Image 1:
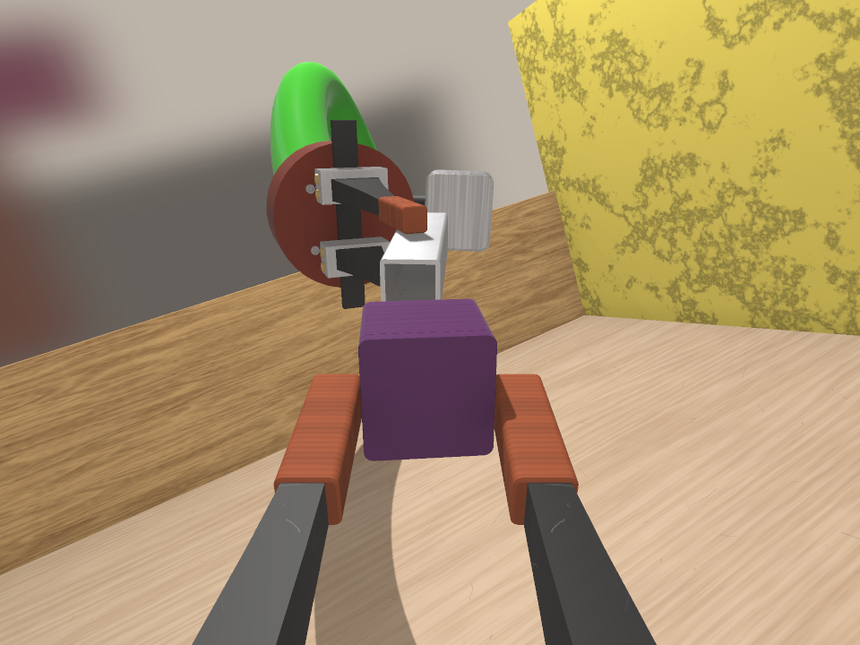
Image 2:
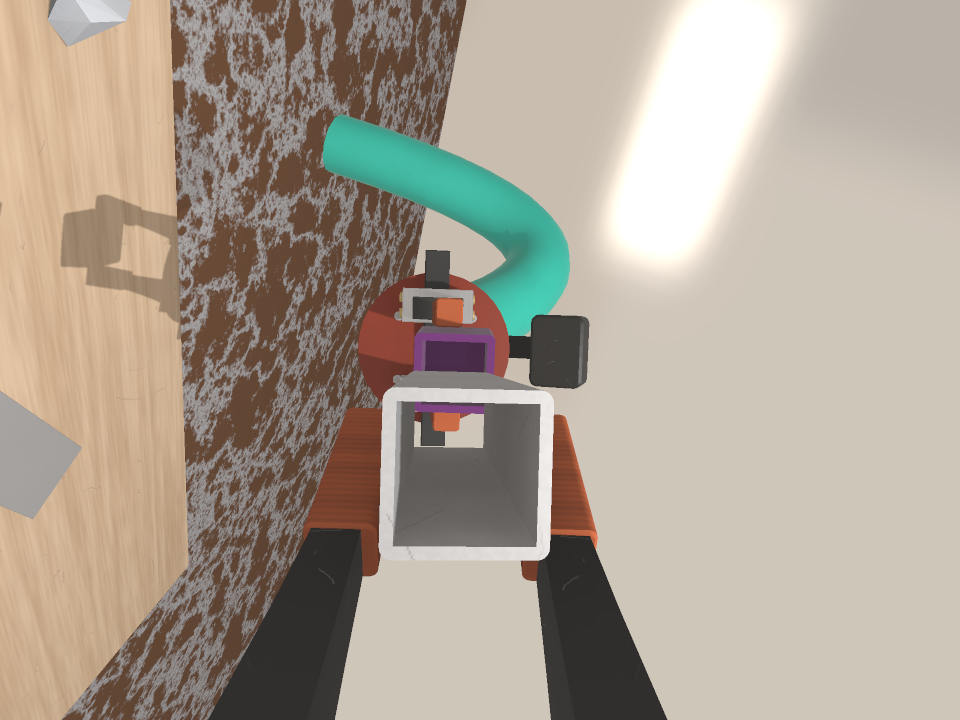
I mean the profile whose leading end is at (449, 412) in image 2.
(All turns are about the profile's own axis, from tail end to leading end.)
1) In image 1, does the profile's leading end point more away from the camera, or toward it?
Toward
